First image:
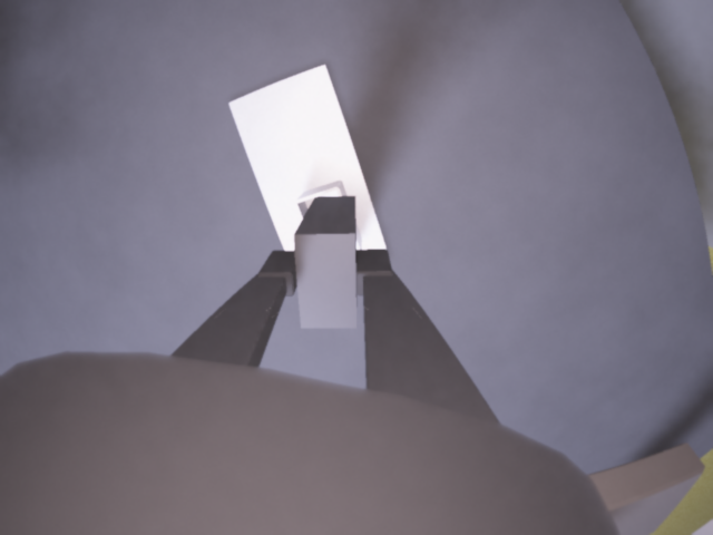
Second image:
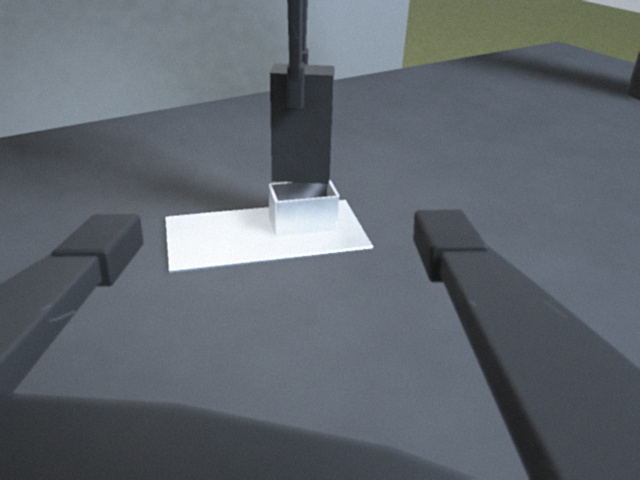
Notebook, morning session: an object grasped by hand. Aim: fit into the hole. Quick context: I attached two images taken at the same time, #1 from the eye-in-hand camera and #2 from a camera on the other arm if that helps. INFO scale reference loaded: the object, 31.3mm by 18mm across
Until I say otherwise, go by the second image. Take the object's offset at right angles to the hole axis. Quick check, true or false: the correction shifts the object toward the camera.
True
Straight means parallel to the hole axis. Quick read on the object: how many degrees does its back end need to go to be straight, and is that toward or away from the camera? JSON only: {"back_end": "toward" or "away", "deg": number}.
{"back_end": "toward", "deg": 2}
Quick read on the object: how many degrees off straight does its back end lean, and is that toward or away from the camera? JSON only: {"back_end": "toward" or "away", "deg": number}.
{"back_end": "away", "deg": 2}
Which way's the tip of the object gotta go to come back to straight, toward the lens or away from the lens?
Away
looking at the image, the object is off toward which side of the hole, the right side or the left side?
the left side
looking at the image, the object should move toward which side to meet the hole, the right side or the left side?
the right side
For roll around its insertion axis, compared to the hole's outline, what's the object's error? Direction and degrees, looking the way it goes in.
Clockwise 17°
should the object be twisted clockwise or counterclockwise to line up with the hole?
counterclockwise
